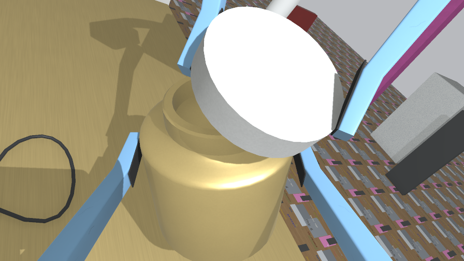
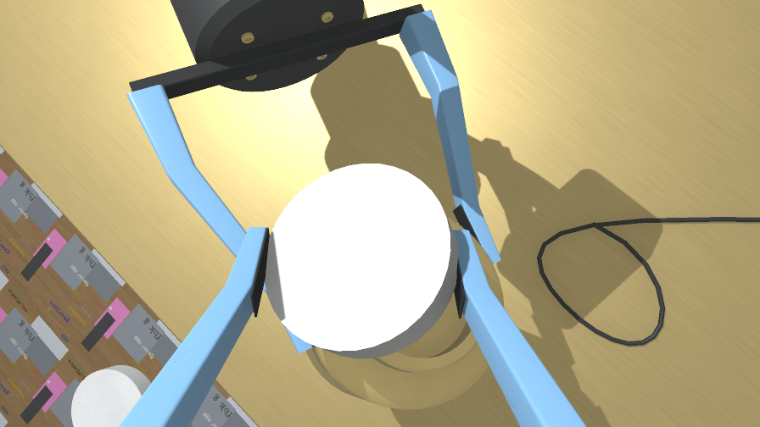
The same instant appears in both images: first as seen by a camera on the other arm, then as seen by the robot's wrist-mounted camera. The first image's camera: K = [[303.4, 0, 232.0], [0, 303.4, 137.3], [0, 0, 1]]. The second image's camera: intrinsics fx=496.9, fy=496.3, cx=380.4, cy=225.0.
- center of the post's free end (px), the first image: x=218, y=99
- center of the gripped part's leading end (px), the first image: x=260, y=90
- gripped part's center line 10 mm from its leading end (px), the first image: x=274, y=75
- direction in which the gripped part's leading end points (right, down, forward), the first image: [-0.42, 0.42, 0.80]
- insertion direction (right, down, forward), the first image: [-0.04, 0.73, 0.68]
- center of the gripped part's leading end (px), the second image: x=368, y=265
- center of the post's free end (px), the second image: x=421, y=295
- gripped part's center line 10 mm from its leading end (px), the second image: x=356, y=254
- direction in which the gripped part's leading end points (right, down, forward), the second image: [0.30, 0.38, 0.87]
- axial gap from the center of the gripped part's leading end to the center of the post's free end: 1.5 cm
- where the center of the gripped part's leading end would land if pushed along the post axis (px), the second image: x=360, y=274
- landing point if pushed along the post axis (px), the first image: x=257, y=120
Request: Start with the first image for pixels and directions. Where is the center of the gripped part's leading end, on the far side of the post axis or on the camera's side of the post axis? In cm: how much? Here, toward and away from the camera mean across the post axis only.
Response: camera's side, 1.4 cm
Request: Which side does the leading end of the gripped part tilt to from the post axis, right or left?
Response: left
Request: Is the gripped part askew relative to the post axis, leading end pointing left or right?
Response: left
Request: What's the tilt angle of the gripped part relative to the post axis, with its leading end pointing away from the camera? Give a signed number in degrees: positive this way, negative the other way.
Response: +18
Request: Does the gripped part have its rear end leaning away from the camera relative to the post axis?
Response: no
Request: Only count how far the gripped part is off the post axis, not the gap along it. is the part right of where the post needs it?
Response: yes
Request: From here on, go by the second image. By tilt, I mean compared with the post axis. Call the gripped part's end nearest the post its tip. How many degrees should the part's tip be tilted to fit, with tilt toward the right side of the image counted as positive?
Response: -28°
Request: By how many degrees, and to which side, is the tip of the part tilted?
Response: 28° to the right
